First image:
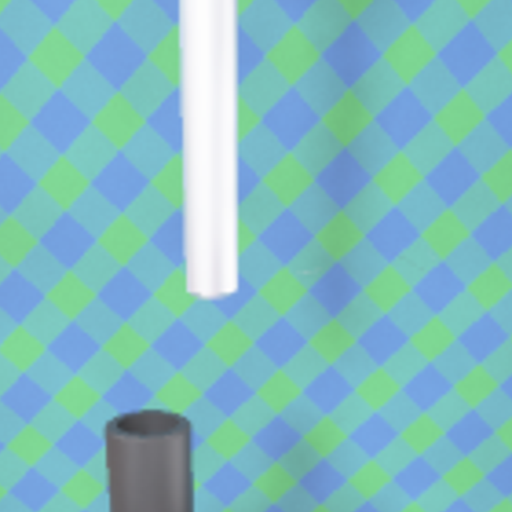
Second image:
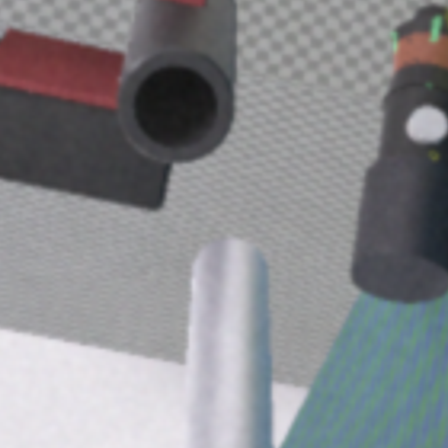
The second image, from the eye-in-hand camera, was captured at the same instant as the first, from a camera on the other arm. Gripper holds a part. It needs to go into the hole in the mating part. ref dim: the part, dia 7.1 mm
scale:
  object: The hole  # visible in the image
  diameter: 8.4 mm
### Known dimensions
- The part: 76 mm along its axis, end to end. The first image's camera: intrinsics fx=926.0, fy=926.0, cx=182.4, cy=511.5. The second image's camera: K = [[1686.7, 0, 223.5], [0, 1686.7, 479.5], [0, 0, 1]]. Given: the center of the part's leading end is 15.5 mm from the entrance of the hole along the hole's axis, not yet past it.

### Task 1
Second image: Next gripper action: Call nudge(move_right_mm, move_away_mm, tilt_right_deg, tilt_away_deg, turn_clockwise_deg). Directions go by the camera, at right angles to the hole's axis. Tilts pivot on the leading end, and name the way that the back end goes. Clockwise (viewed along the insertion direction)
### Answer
nudge(-6.3, -10.6, 0, 0, 0)
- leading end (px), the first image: (212, 294)
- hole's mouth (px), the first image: (147, 423)
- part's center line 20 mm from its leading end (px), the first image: (210, 136)
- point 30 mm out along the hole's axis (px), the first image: (137, 191)
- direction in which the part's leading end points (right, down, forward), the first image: [0.03, 0.90, 0.43]
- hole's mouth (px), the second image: (175, 107)
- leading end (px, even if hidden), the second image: (230, 270)
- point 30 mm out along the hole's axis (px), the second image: (163, 212)
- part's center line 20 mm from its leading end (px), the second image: (229, 360)
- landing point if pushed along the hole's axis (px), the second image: (231, 212)
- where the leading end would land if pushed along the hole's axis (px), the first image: (213, 402)
